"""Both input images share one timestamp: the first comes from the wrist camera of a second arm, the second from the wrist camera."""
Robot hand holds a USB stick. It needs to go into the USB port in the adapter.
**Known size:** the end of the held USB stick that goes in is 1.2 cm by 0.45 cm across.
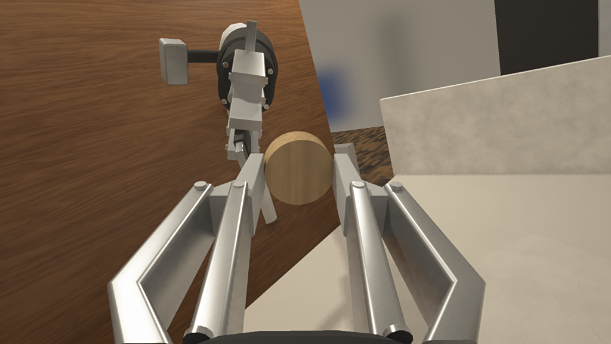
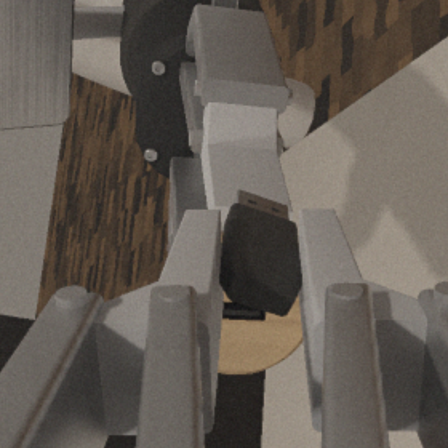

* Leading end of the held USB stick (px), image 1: (241, 160)
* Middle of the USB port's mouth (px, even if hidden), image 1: (294, 161)
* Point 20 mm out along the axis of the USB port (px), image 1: (290, 148)
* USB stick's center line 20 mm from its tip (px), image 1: (242, 144)
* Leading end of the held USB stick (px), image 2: (260, 205)
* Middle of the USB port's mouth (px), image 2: (241, 311)
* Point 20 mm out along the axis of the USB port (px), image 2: (252, 352)
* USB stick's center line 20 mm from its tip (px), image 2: (260, 241)
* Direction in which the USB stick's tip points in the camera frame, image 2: [-0.02, -0.43, 0.90]
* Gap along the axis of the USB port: 4.7 mm
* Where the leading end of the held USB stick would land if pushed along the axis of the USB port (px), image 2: (257, 198)
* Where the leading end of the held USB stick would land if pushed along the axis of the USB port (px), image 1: (241, 164)
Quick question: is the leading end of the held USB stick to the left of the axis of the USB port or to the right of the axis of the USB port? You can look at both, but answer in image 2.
Right
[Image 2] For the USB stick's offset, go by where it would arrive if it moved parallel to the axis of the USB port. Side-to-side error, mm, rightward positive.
11.8 mm
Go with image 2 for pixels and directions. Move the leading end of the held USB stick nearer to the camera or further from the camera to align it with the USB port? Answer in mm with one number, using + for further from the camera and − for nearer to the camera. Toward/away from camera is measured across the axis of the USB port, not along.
26.8
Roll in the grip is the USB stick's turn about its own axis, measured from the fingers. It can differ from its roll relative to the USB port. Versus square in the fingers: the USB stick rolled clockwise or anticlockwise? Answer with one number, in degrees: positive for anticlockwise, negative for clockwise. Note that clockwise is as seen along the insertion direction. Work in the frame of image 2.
-20
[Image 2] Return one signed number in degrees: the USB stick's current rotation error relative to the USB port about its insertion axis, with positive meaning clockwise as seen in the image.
12
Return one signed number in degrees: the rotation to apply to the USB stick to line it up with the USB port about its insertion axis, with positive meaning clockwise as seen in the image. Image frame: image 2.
-12
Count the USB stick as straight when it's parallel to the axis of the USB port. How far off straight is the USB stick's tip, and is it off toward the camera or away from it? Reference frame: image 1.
8°, away from the camera
